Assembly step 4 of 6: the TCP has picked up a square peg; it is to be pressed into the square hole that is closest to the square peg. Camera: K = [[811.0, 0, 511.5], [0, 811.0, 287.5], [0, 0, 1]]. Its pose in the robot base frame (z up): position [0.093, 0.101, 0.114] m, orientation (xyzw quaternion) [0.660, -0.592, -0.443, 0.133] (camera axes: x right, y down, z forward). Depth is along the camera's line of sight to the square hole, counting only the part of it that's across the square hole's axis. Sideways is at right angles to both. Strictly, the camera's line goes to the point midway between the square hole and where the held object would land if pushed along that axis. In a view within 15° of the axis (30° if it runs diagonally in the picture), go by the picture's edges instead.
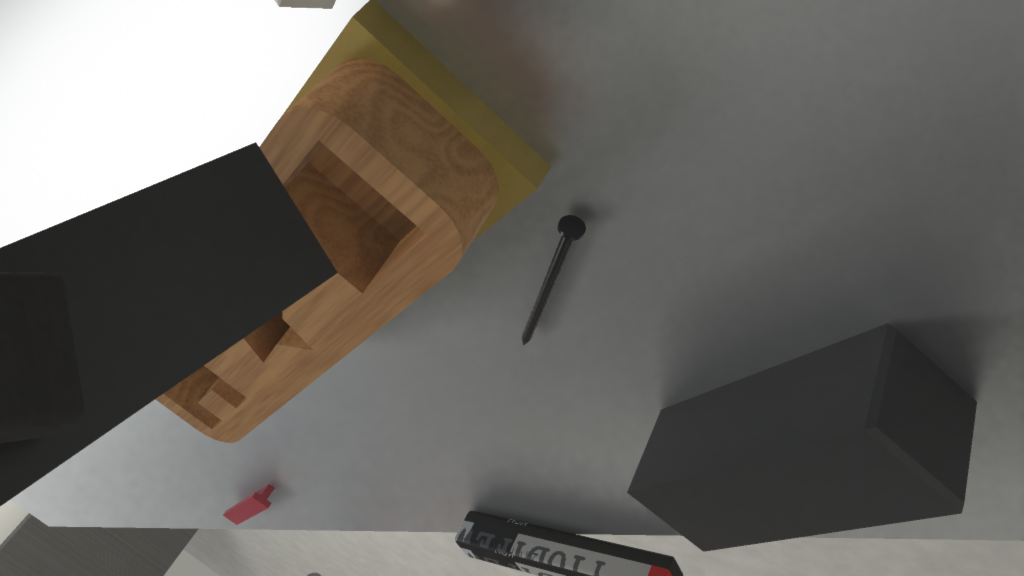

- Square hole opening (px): (342, 222)
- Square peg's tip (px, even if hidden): (258, 232)
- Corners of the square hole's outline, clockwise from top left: (318, 139), (428, 235), (362, 293), (262, 210)
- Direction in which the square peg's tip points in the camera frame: [0.42, -0.42, 0.81]
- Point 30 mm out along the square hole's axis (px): (255, 328)
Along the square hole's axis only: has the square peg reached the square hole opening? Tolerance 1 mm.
No
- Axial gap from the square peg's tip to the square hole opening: 14.2 mm
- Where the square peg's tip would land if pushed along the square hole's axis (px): (299, 188)
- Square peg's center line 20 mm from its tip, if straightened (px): (188, 306)
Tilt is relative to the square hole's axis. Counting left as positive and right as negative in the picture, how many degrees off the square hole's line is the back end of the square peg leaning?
13.0°
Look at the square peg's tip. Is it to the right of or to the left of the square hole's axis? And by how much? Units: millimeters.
10.1 mm left
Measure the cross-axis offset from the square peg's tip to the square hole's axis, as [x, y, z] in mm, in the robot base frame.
[-6.6, -7.8, -0.1]
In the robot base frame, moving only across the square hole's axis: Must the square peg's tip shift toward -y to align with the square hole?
Yes
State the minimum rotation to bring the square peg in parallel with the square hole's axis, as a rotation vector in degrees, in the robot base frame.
[5, -14, -2]
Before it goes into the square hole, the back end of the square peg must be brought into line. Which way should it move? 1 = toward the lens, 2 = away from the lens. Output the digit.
2
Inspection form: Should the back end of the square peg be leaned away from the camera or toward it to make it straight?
The back end should be leaned 7.5° away from the camera.
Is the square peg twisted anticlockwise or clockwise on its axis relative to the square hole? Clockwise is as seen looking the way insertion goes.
Clockwise
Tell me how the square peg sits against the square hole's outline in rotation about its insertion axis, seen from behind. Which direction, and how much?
Clockwise, 12.1 degrees
